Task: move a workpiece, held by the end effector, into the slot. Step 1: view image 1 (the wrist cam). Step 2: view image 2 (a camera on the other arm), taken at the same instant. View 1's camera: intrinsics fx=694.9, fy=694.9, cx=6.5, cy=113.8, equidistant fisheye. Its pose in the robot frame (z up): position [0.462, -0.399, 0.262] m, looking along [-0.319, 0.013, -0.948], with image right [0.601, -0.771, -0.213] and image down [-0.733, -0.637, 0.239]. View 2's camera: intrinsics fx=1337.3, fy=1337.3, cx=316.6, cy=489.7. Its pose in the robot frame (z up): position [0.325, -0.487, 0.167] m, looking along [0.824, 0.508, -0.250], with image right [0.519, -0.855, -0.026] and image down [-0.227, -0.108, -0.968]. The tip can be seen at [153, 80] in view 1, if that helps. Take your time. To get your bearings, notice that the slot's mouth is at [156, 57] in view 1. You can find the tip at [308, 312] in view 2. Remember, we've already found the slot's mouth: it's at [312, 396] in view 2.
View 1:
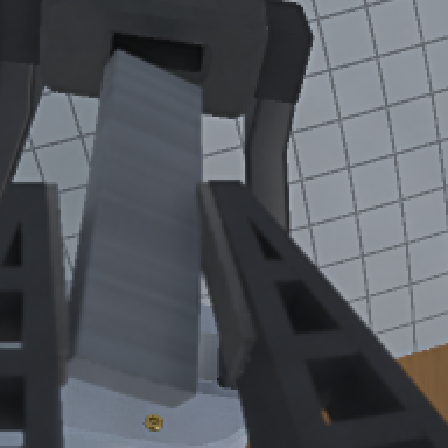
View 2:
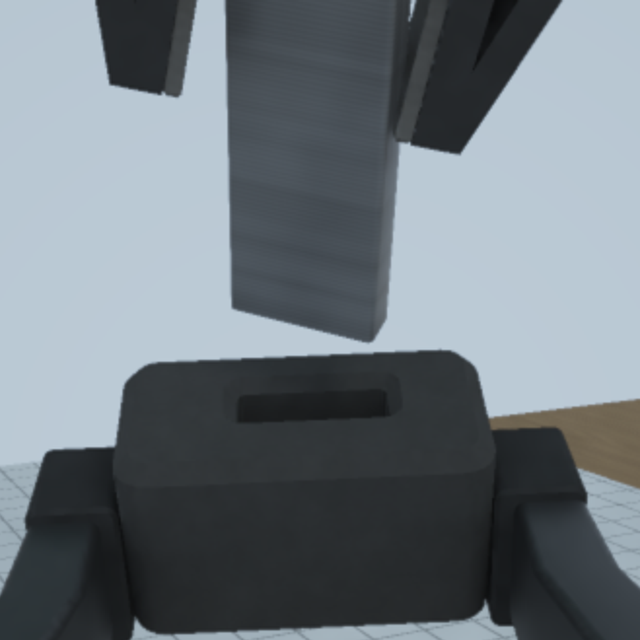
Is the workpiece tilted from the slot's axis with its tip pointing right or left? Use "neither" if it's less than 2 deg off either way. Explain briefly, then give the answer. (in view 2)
Tip at [308, 312]
30 mm back along its center line: [316, 41]
If it were straight, that would be at [297, 30]
The difference has a component of 18.0 px right
At about 10.97 px/mm, that's 18.0 / 10.97 = 1.6 mm
Its tail end leans asin(1.6 / 30) = 3° that way, so its tip points left
Answer: left

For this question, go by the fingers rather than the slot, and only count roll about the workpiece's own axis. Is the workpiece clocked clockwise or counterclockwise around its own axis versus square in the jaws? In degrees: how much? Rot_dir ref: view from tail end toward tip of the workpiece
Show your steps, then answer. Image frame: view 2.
Across its tip, its midline runs from [238, 295] to [380, 330]
Square in the fingers, that would run from [232, 311] to [384, 314]
So it's rolled about 21° clockwise
Answer: clockwise, 21 deg

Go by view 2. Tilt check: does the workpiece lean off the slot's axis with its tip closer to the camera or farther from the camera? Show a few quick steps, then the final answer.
Tip at [308, 312]
30 mm back along its center line: [316, 41]
If it were straight, that would be at [297, 30]
The difference has a component of 9.6 px closer to the camera
At about 3.94 px/mm, that's 9.6 / 3.94 = 2.4 mm
Its tail end leans asin(2.4 / 30) = 5° that way, so its tip points farther from the camera
Answer: farther

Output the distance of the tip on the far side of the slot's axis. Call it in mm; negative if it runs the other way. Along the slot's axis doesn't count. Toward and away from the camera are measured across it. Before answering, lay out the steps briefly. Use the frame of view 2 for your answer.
View 2: tip at [308, 312], slot at [312, 396]
View 1: tip at [153, 80], slot at [156, 57]
Let g be the gap along the axis, d the offset away from view 2's camera, and s the offset to the right in view 2
s ≈ 0.0 mm
In view 2 it looks 8.9 mm out along the axis: 0.82 g + 0.57 d = 8.9
In view 1 it looks 3.8 mm out along the axis: 0.55 g - 0.84 d + 0.01 s = 3.8
Solving: g = 9.6 mm, d = 1.8 mm
Answer: 1.8

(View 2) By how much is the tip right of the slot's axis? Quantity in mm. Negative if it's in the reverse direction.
0.0

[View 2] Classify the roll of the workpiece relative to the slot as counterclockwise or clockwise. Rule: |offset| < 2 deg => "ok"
clockwise

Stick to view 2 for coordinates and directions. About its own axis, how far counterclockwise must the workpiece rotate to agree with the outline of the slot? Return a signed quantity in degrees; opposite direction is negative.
23
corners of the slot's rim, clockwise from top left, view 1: [110, 36], [205, 49], [200, 77], [108, 64]
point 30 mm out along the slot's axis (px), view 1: [139, 172]
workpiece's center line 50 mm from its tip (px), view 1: [130, 358]
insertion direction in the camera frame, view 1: [0.25, -0.61, 0.75]
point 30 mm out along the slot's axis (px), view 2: [301, 137]
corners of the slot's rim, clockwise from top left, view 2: [236, 384], [386, 378], [390, 409], [235, 416]
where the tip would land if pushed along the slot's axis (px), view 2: [311, 387]
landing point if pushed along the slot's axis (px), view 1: [157, 48]
